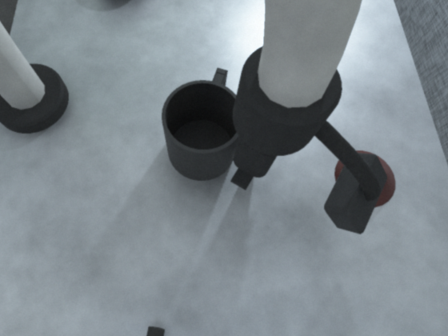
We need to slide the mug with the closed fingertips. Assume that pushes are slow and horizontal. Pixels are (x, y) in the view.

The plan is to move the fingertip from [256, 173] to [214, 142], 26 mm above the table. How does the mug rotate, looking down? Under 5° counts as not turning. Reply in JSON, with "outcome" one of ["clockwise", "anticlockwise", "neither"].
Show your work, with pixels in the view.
In the view, it goes mostly left.
The center of mass is at [203, 131].
The push's line passes through the center of mass.
Pushing left, through the center of mass, slides it with almost no turn.
Answer: {"outcome": "neither"}
